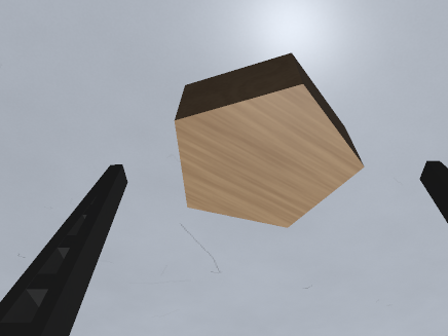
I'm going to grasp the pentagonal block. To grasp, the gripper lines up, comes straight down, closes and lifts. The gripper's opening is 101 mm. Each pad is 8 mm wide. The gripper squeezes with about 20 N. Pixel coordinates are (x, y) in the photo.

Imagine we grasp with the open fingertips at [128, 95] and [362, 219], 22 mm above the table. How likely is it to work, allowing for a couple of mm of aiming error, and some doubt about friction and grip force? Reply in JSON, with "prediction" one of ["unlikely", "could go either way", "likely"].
{"prediction": "could go either way"}
